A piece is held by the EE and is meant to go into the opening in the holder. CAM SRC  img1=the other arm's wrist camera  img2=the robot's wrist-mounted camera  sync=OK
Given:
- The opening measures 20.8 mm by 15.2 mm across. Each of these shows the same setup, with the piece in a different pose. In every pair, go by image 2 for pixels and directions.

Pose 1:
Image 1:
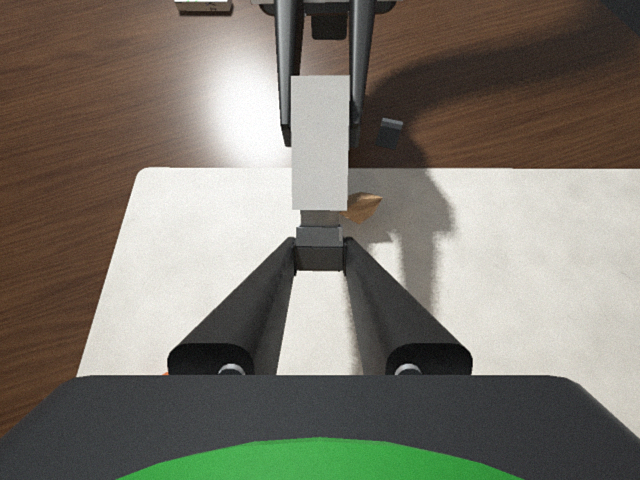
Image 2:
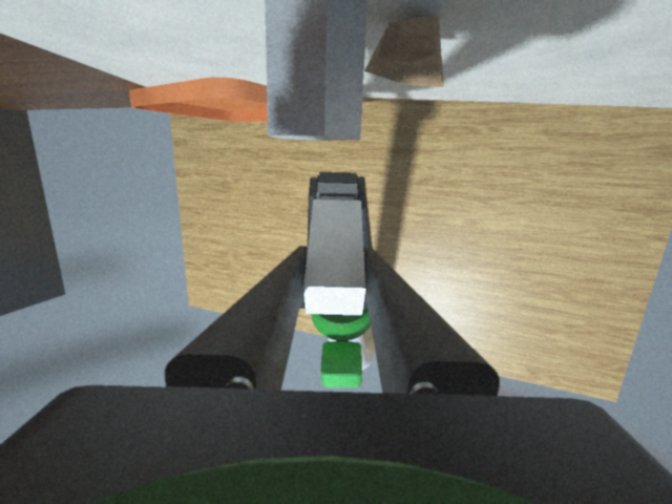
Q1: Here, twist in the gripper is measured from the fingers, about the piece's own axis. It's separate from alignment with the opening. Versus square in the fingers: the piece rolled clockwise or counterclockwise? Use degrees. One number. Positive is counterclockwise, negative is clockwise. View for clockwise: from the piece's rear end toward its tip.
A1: 0.0
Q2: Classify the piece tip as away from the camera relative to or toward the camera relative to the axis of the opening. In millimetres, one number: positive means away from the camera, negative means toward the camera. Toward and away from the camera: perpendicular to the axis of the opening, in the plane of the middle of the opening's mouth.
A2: 0.0
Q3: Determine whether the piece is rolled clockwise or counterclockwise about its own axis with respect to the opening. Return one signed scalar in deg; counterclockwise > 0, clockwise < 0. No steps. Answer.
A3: 0.0
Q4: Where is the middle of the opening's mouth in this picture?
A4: (337, 205)

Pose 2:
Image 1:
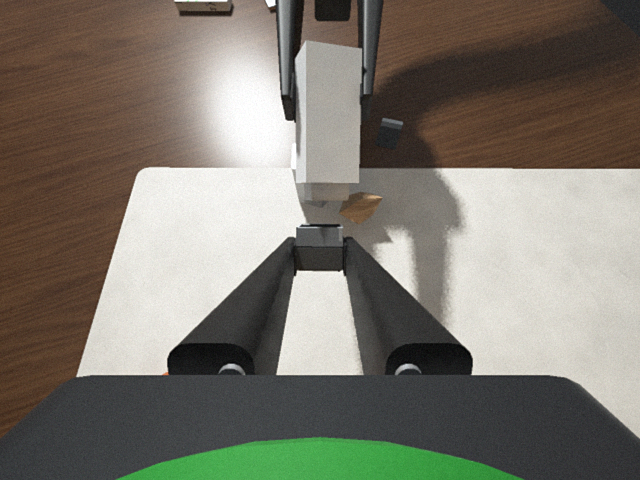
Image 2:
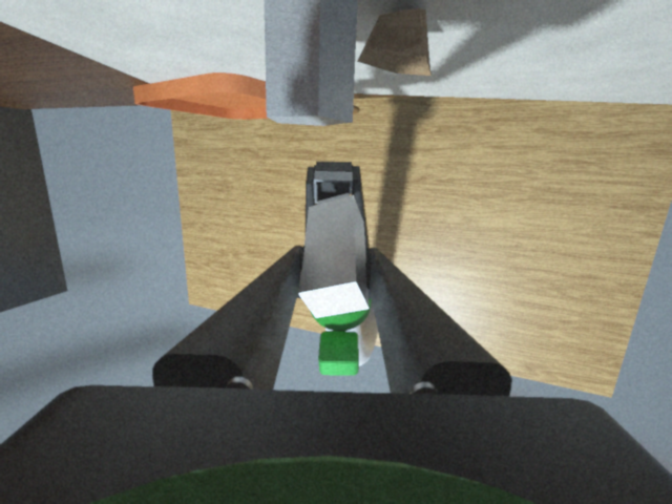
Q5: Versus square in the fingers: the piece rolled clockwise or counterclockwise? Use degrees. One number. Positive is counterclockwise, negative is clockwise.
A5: +20.3
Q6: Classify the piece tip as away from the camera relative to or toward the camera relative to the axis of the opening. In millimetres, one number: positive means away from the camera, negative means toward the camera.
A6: 0.0
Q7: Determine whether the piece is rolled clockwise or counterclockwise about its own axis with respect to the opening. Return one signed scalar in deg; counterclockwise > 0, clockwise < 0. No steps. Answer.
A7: +20.3
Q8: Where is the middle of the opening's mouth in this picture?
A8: (333, 192)

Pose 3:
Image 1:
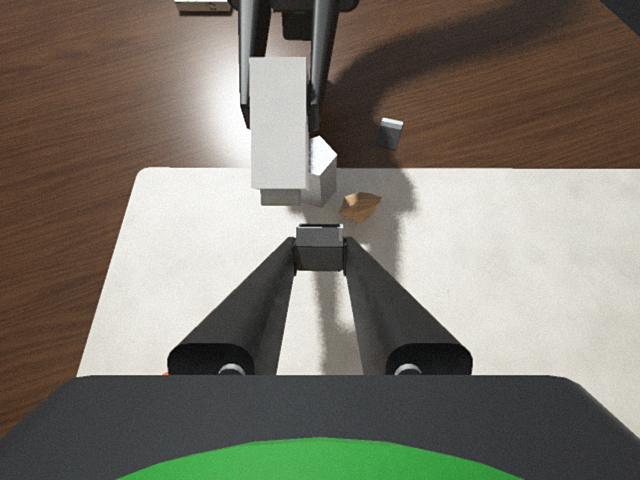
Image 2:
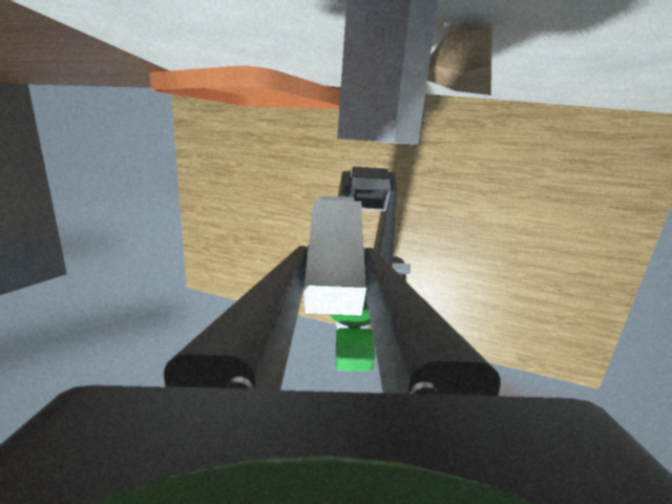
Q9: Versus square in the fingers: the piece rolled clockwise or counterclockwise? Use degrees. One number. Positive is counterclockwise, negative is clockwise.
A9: -1.2
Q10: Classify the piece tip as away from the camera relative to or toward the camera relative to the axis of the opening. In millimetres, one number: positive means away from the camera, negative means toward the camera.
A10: -4.6
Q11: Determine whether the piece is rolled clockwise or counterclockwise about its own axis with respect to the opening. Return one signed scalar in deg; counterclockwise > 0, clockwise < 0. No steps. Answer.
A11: +1.2
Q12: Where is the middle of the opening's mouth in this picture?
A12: (369, 199)

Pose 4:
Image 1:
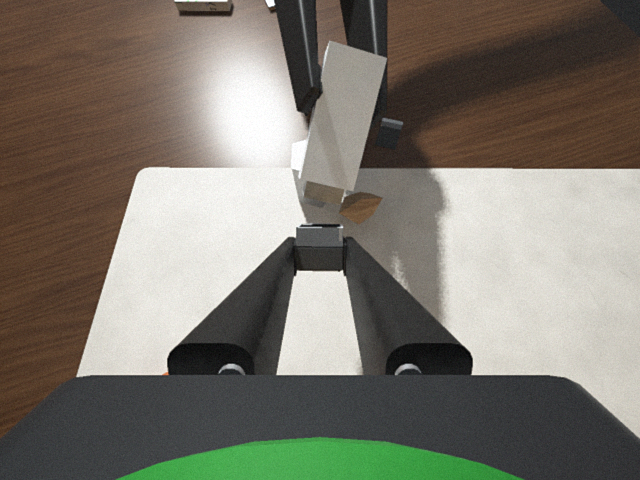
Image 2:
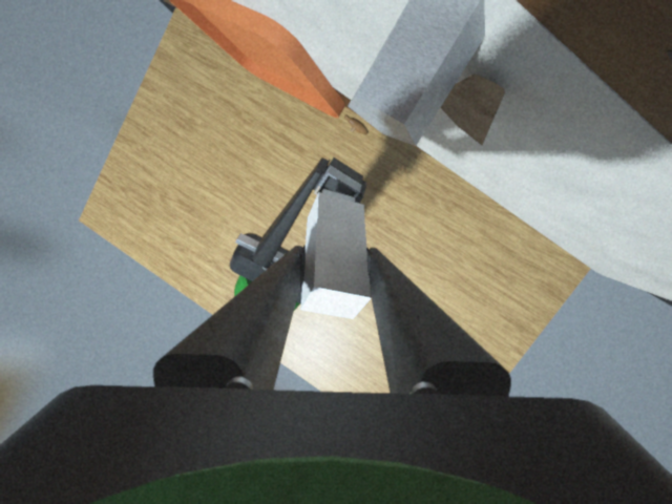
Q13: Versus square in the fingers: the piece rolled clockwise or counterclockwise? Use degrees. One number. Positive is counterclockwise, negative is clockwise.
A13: -19.1
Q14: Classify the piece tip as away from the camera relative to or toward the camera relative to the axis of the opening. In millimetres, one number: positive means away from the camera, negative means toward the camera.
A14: -2.8
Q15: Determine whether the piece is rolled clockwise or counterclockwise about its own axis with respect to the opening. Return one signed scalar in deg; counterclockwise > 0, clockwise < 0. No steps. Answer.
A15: +9.6
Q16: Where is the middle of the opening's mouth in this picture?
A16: (336, 192)

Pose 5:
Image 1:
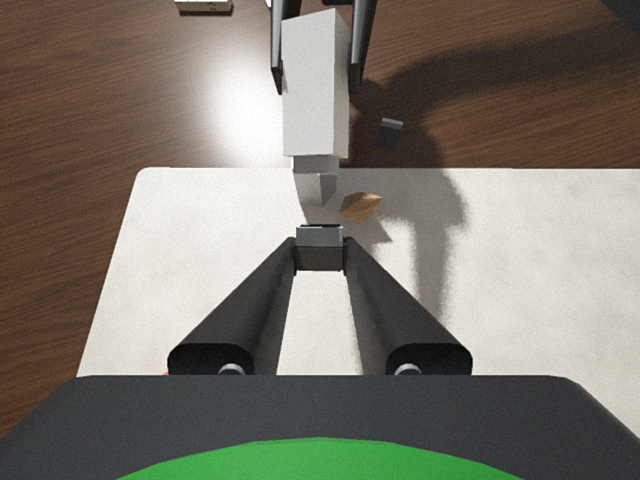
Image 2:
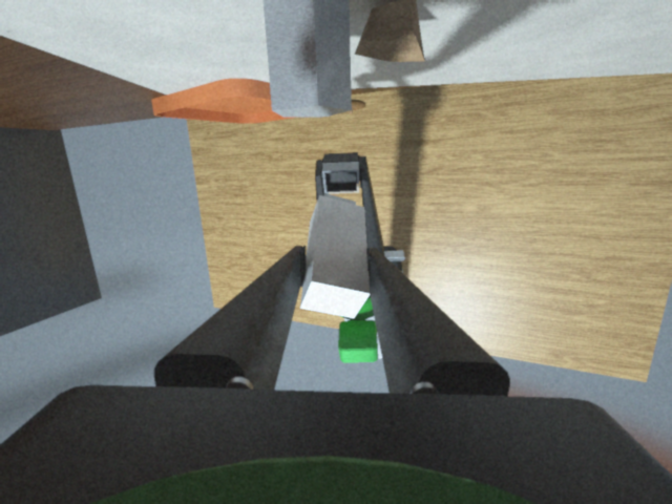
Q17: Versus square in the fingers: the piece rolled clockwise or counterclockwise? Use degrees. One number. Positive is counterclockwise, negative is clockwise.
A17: -16.4
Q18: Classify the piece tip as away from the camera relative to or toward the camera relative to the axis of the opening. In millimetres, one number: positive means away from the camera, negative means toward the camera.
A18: -1.4
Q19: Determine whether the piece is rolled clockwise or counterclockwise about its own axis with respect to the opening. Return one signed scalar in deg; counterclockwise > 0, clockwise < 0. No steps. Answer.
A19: -21.0
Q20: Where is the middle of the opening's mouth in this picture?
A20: (341, 182)

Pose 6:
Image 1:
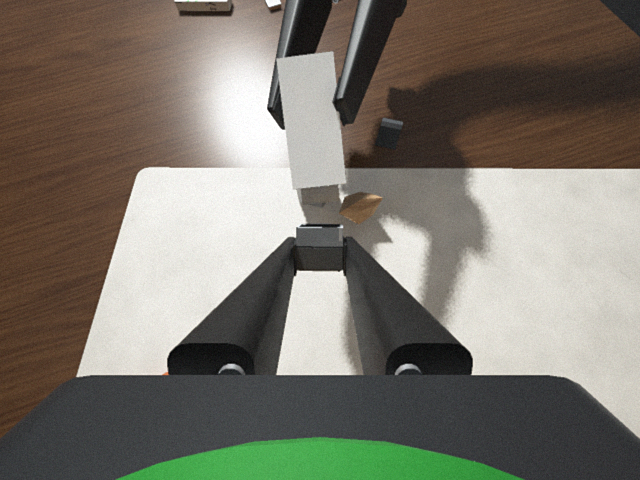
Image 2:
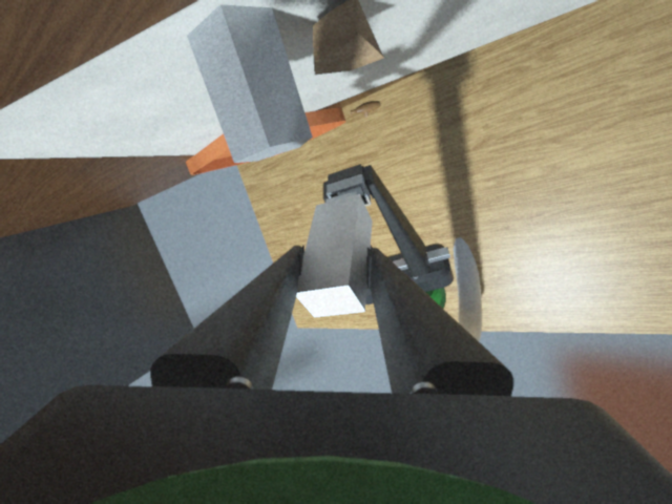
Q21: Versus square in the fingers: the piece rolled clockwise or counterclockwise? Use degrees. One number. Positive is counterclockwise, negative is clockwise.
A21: +24.8
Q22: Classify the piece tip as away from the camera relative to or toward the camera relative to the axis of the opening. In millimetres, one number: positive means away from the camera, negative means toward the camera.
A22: -6.2
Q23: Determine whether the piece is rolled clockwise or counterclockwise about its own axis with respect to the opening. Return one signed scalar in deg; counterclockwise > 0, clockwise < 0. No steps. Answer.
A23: +1.8
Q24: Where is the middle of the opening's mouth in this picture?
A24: (349, 199)
